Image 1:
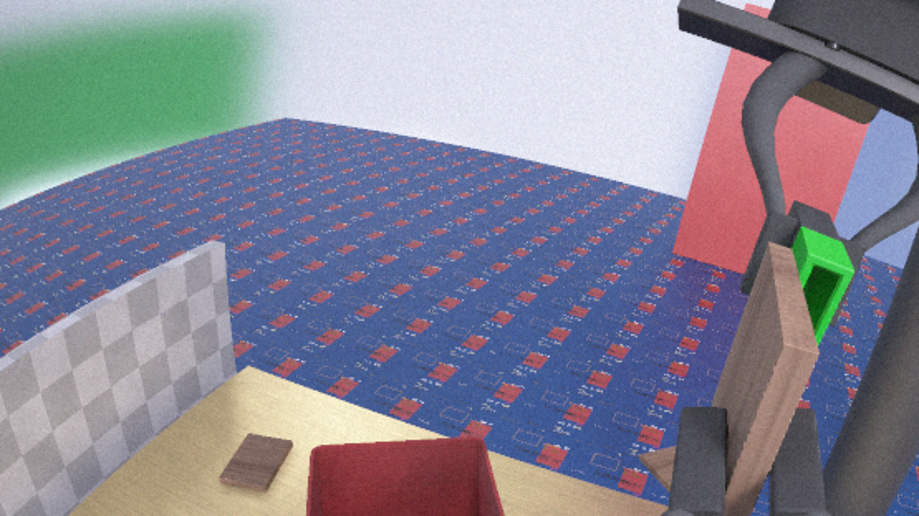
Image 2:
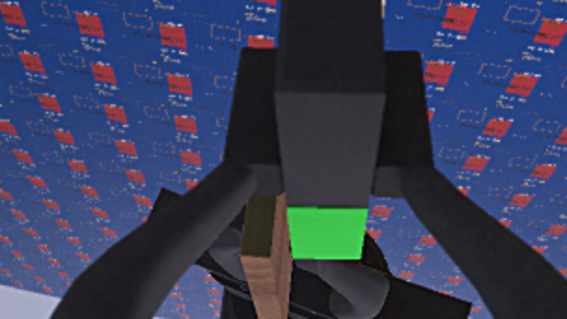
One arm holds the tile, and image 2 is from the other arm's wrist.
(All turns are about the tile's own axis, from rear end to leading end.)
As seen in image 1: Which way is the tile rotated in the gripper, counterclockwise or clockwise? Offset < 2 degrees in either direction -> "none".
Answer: Clockwise
